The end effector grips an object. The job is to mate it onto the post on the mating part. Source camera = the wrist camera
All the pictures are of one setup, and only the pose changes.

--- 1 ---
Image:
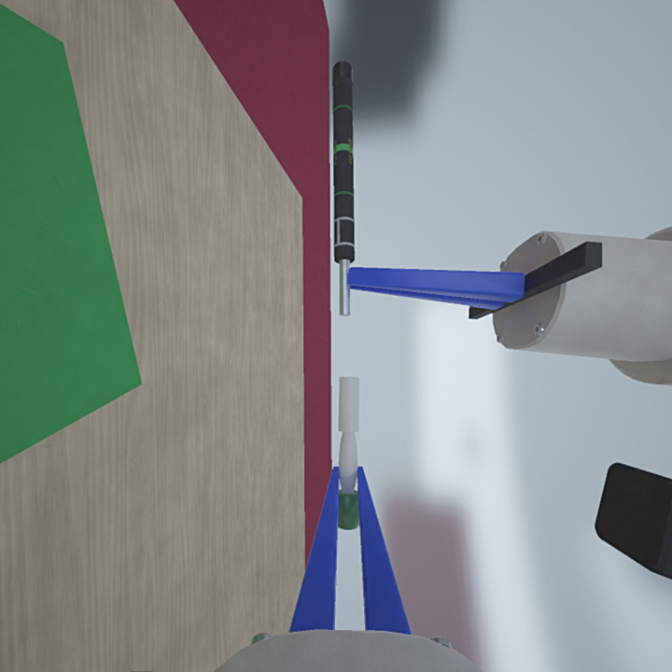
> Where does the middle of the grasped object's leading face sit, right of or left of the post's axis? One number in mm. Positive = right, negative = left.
1.8
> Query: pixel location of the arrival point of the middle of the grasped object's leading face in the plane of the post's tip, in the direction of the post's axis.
(348, 315)
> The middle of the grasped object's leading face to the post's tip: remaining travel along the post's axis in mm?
29.5 mm

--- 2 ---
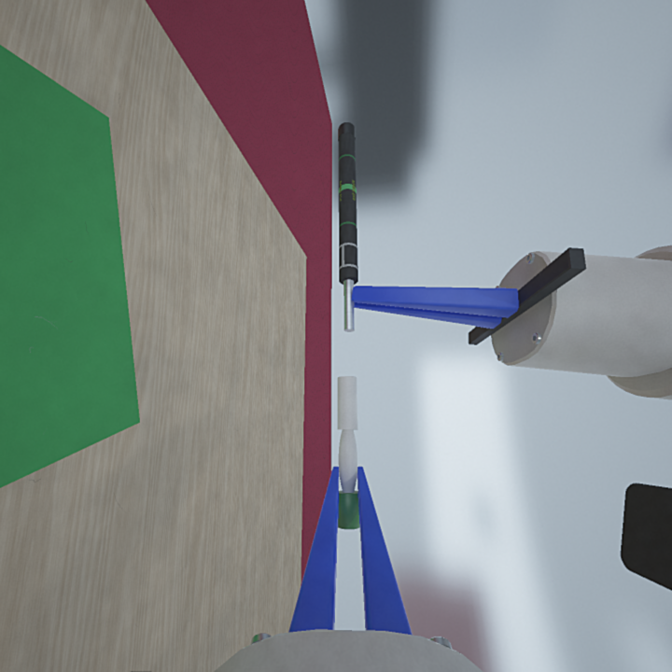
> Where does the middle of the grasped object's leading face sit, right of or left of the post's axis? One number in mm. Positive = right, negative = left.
-1.4
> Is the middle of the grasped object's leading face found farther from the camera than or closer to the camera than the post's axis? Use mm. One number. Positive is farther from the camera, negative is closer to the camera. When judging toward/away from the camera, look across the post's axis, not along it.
2.8
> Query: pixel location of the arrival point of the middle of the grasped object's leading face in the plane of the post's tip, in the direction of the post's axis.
(346, 332)
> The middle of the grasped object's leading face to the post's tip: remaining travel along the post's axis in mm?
23.3 mm

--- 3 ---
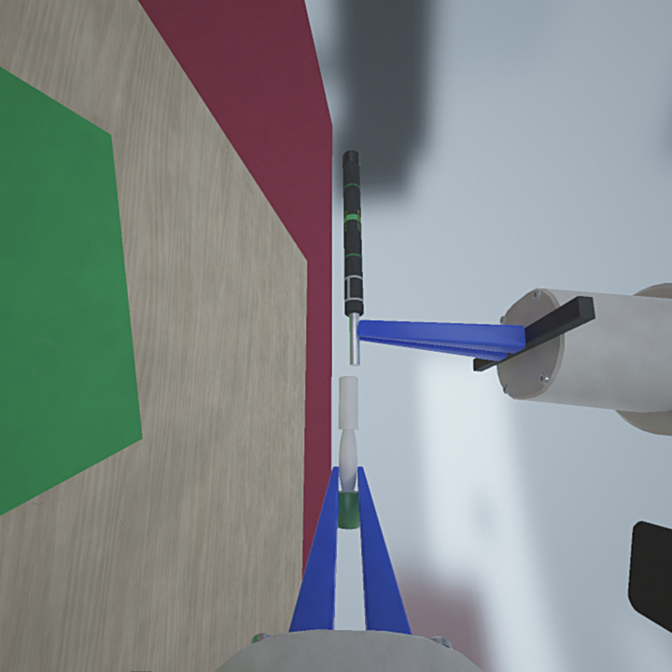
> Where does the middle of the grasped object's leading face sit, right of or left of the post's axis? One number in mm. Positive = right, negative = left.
-3.3
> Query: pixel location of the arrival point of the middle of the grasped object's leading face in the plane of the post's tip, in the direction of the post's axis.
(348, 364)
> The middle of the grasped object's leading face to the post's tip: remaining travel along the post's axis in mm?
6.5 mm

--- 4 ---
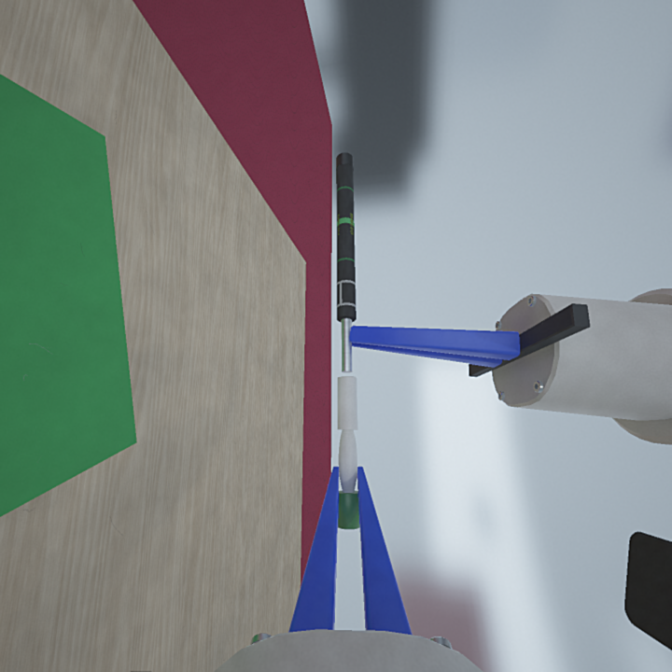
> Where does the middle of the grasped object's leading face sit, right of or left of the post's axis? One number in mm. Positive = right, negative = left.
0.0
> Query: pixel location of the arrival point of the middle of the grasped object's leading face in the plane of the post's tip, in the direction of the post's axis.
(347, 371)
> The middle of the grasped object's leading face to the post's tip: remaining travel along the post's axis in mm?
2.8 mm

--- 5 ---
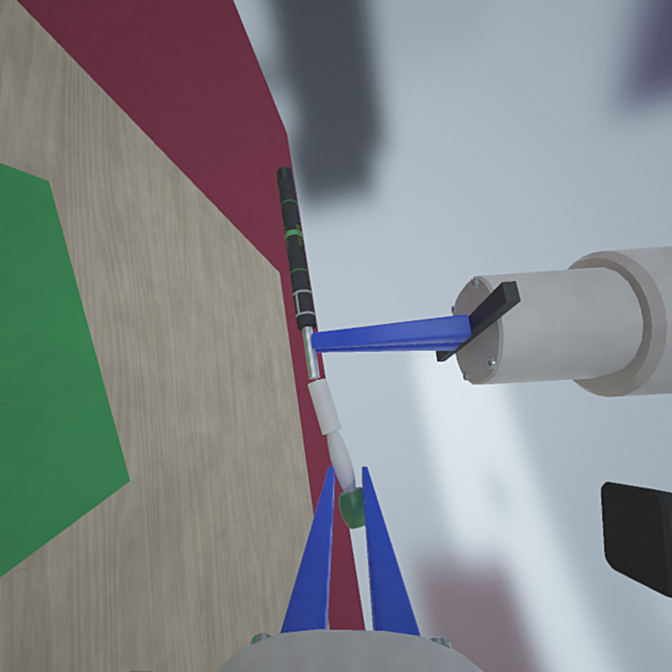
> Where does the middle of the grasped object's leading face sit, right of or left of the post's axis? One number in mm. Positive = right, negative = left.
1.1
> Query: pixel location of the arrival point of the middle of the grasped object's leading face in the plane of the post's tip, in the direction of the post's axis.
(316, 375)
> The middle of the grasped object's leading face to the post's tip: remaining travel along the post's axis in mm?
3.2 mm

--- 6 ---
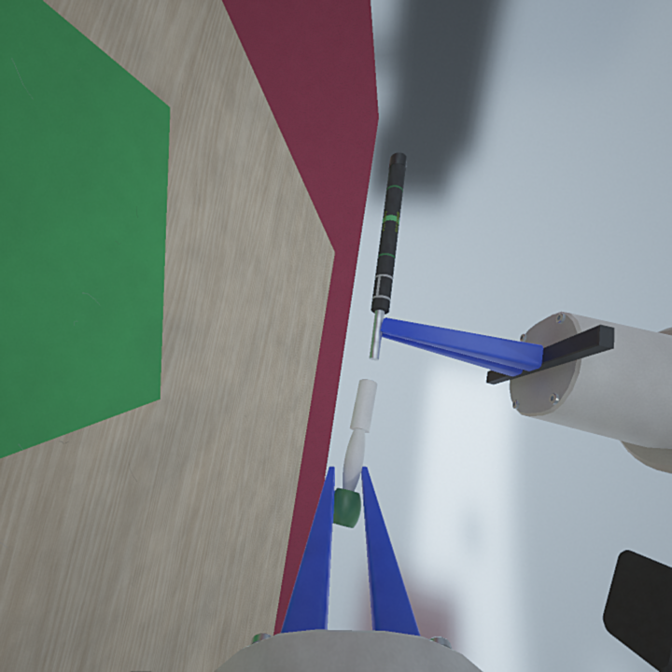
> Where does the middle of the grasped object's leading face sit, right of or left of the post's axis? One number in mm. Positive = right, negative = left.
-1.4
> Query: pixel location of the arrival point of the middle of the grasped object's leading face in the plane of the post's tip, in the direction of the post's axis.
(371, 358)
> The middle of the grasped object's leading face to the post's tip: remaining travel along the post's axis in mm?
12.8 mm
